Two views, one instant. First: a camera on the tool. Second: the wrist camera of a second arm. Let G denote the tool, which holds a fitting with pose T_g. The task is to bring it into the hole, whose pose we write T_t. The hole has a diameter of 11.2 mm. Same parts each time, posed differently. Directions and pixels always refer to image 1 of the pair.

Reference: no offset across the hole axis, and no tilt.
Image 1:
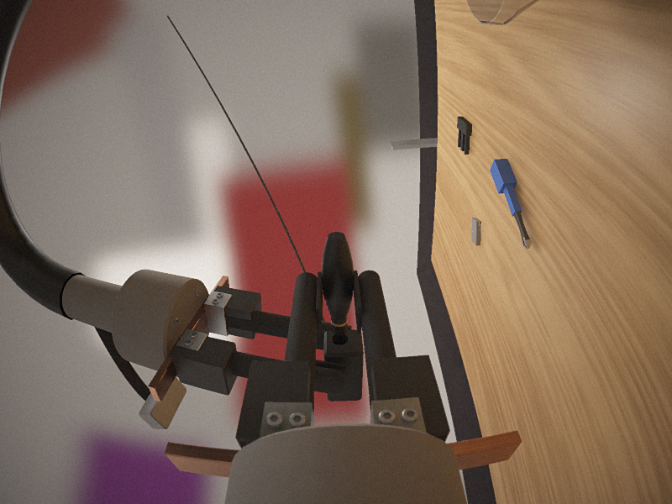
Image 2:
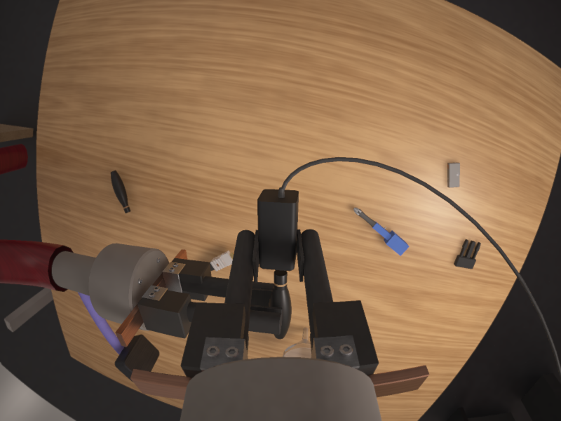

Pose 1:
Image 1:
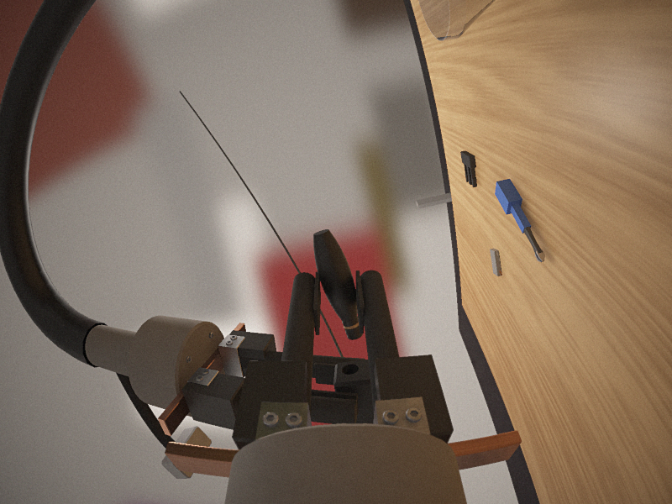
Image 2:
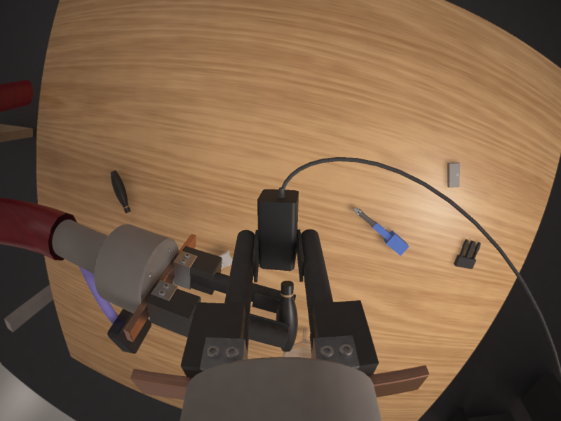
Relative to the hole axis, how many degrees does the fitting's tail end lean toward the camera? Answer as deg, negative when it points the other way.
-2.4

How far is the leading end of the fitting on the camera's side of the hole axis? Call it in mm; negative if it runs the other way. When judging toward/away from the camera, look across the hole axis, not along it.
-4

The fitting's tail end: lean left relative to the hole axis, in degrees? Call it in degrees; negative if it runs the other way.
+7.8

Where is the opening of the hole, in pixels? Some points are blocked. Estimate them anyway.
[350, 369]

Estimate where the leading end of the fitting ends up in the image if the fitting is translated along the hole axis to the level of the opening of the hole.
[360, 363]

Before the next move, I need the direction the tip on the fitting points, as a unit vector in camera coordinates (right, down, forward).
[0.30, 0.92, 0.25]

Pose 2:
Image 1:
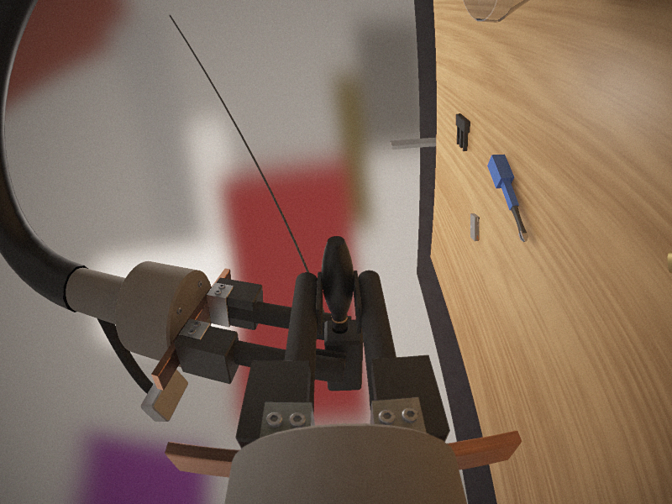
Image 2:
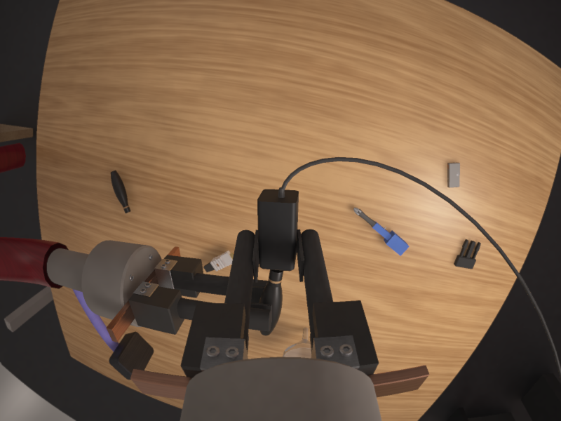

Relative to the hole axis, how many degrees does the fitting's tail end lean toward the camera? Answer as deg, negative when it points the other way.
+8.2

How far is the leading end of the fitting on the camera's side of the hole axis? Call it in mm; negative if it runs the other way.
+3

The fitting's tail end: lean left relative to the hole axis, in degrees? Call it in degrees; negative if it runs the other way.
+0.5

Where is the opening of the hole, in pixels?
[339, 328]

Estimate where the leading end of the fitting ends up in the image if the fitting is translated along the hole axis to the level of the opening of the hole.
[340, 330]

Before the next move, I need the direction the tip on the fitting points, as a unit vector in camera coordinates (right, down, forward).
[0.04, 0.79, 0.61]

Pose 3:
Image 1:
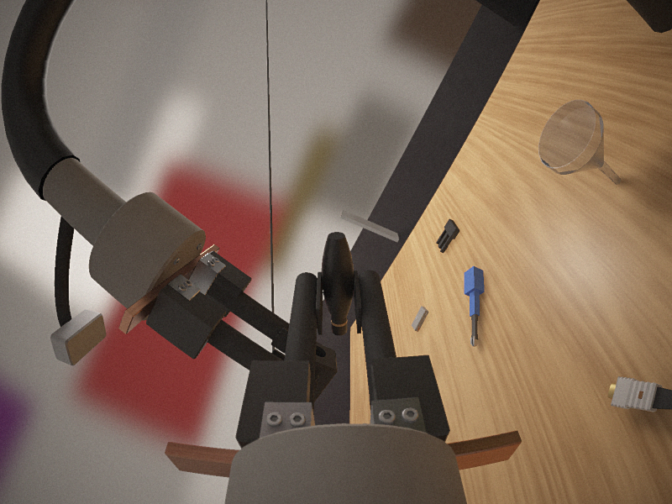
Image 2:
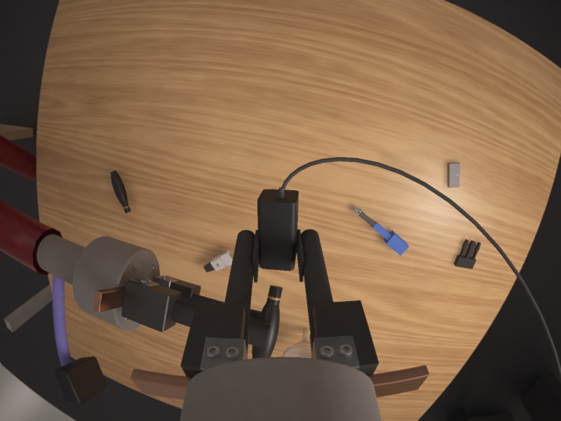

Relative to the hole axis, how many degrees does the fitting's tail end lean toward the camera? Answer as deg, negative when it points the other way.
+20.7

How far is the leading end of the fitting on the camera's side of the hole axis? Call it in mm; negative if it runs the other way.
+2

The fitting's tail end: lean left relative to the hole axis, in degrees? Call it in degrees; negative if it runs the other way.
+25.6

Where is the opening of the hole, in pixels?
[318, 351]

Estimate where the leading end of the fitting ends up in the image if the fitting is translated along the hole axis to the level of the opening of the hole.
[322, 355]

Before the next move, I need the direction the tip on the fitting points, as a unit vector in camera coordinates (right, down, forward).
[0.03, 0.87, 0.49]

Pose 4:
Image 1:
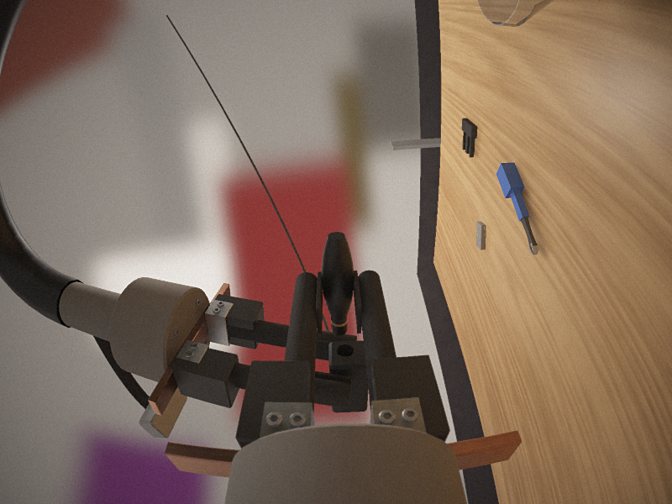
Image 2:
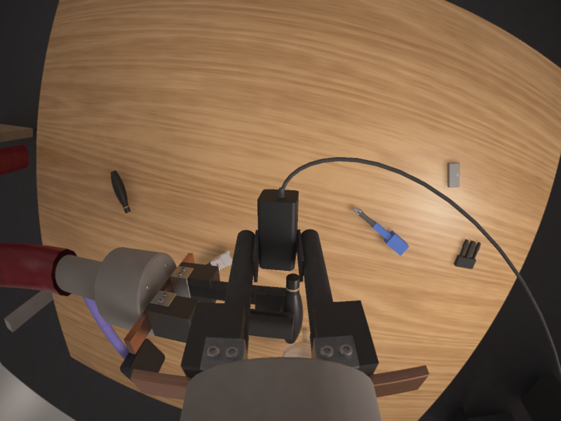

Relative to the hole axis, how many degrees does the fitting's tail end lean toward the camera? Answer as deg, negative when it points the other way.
0.0

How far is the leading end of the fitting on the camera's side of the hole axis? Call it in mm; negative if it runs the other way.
-10

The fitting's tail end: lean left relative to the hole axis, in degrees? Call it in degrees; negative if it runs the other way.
0.0

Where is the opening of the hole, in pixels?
[345, 350]

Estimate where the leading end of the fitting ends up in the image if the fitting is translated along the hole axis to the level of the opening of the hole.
[339, 340]

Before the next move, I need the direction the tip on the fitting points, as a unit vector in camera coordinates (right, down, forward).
[0.03, 0.87, 0.49]
